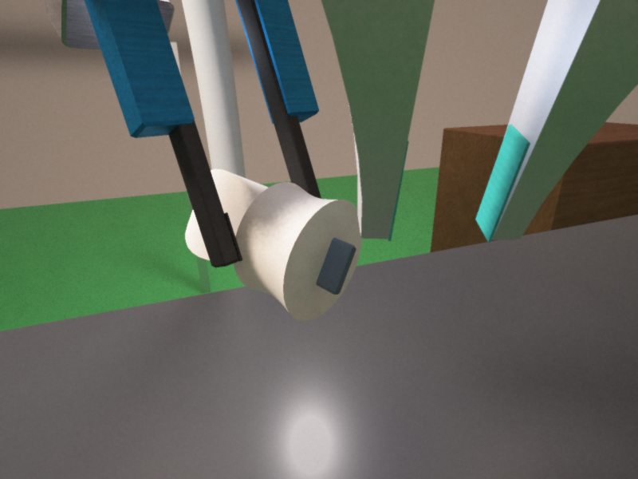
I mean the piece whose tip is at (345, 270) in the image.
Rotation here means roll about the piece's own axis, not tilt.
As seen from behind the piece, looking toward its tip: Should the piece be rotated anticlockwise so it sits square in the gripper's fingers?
no
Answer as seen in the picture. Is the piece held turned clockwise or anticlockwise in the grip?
clockwise
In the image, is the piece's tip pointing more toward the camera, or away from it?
toward
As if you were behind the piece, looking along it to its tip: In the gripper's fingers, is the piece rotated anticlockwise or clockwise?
anticlockwise
